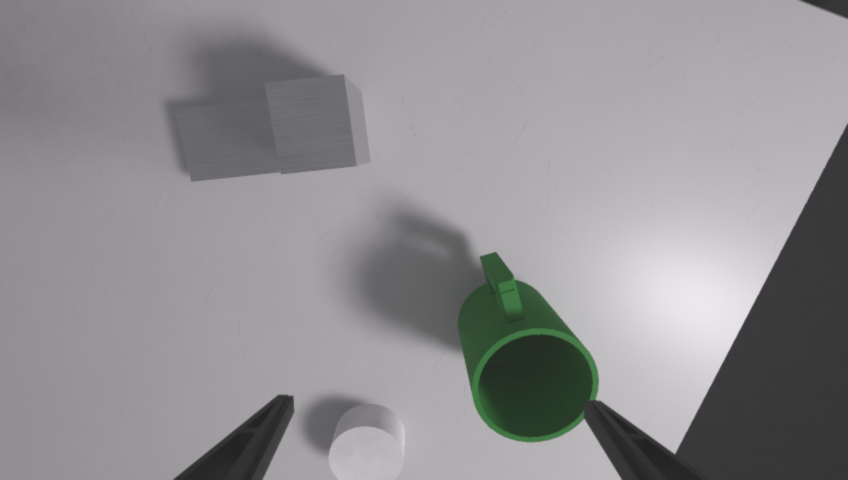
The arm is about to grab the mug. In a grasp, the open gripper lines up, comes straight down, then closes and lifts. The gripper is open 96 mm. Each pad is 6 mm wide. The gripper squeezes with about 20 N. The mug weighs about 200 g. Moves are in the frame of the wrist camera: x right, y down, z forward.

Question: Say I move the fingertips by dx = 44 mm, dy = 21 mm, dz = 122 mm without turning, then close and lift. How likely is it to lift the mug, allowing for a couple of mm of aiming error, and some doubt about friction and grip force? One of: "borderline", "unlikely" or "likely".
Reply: borderline

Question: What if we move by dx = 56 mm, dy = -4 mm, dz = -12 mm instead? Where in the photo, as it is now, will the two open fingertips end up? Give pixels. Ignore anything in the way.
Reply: (470, 405) and (785, 411)

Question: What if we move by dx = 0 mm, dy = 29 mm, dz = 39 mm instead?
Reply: (323, 434) and (547, 438)

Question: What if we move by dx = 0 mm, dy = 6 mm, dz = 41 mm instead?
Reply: (324, 379) and (546, 383)
